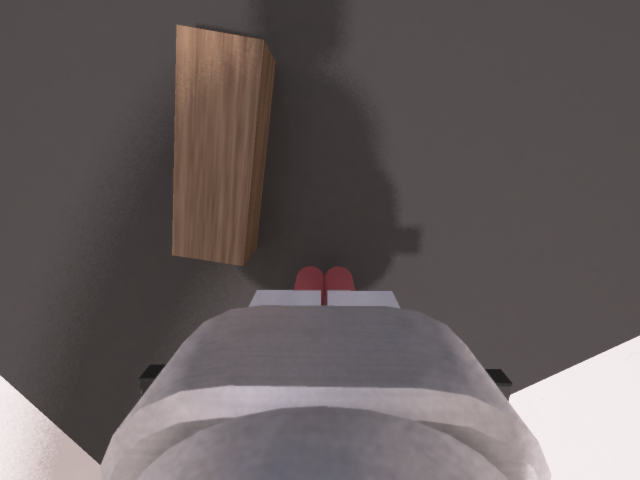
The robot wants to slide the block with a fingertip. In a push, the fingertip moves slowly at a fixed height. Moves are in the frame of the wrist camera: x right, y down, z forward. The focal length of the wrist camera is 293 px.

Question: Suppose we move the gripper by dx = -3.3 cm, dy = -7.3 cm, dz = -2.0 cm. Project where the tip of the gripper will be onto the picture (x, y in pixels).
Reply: (240, 107)

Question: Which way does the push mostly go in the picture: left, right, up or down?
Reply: up

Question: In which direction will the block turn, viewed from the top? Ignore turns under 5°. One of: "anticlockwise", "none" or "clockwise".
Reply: anticlockwise

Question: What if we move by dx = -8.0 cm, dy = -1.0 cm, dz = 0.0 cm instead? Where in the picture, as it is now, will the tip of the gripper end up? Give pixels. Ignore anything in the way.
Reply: (147, 267)
